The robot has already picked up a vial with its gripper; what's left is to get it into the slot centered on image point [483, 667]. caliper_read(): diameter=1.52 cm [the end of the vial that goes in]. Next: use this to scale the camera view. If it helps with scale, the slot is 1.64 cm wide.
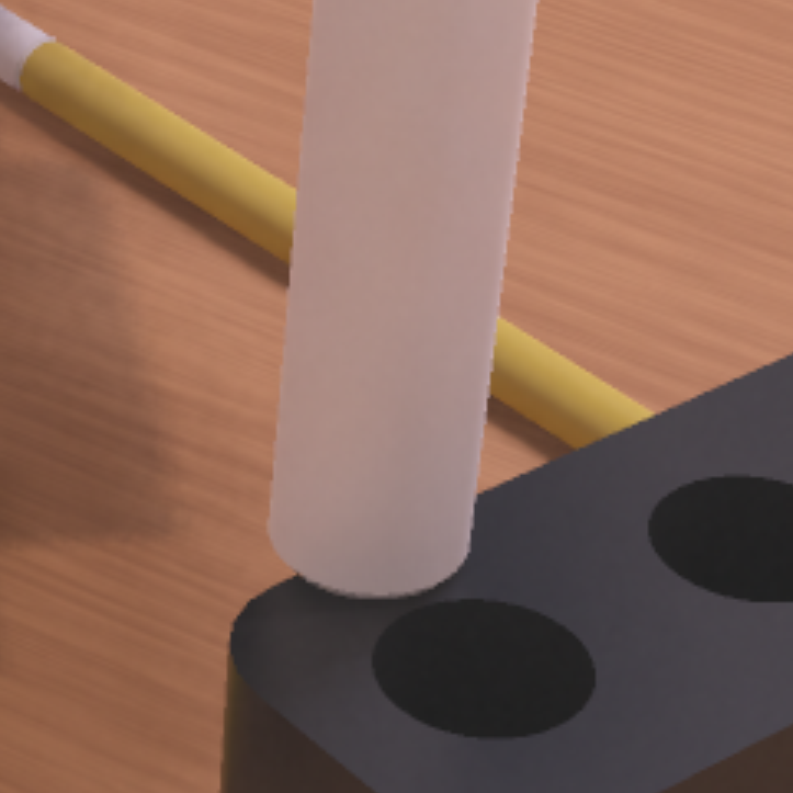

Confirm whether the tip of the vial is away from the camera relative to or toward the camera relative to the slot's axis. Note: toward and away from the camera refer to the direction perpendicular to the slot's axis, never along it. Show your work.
Lower end at (367, 544), slot at (483, 667)
Gap along the axis ≈ 0.3 mm
Pushed straight in, it lands at (367, 547)
Its miss has a component of 108.1 px away from the camera
Scale that way ≈ 8.15 px/mm
Offset = 108.1 / 8.15 = 13.3 mm
=> away
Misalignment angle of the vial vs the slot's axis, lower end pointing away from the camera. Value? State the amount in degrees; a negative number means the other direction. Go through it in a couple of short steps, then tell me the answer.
If it were straight, the vial would be seen about 54° from end-on
It's seen about 54° from end-on
Its top leans 54 - 54 = 0°
=> 0
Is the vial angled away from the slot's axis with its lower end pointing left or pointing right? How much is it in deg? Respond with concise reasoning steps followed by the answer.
Lower end at (367, 544)
30 mm back along its center line: (403, 204)
If it were straight, that would be at (397, 205)
The difference has a component of 6.2 px right
At about 14.11 px/mm, that's 6.2 / 14.11 = 0.4 mm
Its top leans asin(0.4 / 30) = 1° that way, so its lower end points left
=> left, 1°
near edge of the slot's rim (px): (478, 738)
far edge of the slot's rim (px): (488, 600)
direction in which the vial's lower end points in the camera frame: [-0.05, 0.80, 0.60]
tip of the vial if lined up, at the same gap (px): (484, 664)
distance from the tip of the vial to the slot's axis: 16.3 mm
